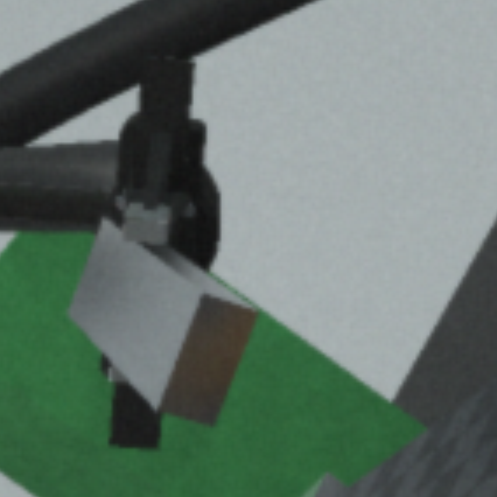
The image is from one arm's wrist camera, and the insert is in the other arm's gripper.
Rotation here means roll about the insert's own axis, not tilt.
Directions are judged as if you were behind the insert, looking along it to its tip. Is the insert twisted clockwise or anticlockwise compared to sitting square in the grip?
Anticlockwise
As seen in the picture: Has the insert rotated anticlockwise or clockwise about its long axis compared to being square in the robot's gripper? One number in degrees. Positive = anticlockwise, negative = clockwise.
-16
